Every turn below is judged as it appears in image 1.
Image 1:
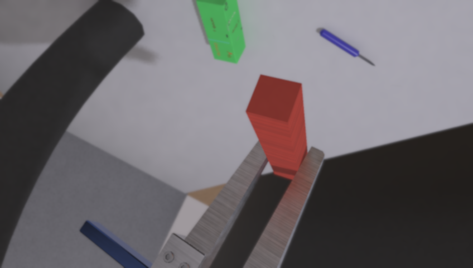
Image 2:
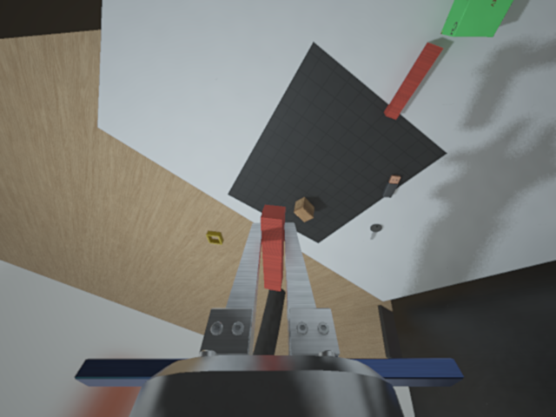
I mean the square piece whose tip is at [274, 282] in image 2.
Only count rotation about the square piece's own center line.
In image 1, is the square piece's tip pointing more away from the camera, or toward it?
toward
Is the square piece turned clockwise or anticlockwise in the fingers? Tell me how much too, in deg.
10° anticlockwise
